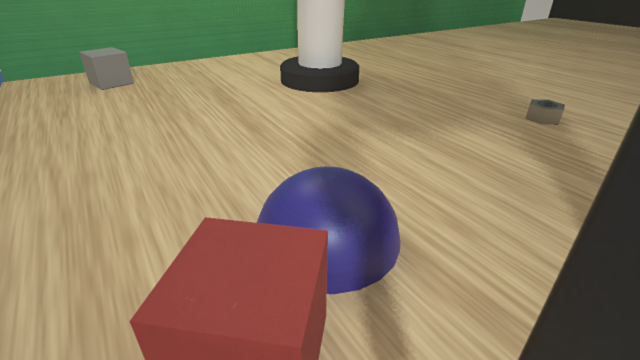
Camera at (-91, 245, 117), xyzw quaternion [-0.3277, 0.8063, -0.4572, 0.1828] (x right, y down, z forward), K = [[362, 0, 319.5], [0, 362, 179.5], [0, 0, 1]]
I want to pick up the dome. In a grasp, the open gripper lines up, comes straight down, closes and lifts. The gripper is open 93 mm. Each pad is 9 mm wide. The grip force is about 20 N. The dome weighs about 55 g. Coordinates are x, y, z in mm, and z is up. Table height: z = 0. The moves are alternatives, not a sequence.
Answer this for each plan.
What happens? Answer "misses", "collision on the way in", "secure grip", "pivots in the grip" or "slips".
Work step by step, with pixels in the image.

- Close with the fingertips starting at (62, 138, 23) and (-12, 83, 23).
Open fingertips: (255, 154) and (423, 165)
Their height above the table: 23 mm
Way in: clear.
Between the pads: nothing. They close 8 mm to the side of it.
Answer: misses

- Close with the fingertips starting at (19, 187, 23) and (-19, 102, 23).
Open fingertips: (226, 226) and (415, 184)
Their height above the table: 23 mm
Way in: clear.
The fingers overlap it by 13 mm from their tips.
They meet a corner or a slope.
That's too steep for friction to hold.
Answer: slips
